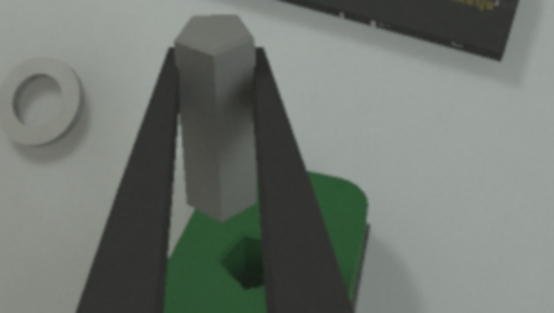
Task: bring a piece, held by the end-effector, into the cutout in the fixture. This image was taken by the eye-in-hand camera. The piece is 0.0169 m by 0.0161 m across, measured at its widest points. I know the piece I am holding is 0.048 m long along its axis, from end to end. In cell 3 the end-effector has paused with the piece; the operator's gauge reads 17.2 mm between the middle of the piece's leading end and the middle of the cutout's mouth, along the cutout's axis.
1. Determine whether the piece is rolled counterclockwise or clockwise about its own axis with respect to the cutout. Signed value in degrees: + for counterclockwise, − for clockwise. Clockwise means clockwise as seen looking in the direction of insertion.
+19
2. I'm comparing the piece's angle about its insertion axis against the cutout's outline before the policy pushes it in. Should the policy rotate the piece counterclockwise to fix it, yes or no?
No.
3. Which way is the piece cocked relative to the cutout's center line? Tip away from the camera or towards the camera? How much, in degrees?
Away, 2°
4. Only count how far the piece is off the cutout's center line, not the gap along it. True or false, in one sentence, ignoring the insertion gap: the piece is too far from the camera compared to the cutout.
True, it is too far from the camera.
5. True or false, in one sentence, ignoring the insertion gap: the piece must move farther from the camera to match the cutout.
False, it must not move farther from the camera.
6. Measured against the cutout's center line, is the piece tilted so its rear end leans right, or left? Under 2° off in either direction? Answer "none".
none
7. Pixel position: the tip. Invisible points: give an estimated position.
[221, 198]
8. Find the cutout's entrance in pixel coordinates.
[256, 259]
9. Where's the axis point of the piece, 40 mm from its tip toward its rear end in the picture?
[215, 62]
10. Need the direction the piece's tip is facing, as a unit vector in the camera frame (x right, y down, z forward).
[0.03, 0.85, 0.52]
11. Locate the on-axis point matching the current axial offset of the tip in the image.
[257, 208]
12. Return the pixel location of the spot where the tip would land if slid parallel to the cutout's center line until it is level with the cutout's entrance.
[222, 248]
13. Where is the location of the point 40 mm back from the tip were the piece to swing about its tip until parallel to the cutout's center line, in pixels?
[219, 60]
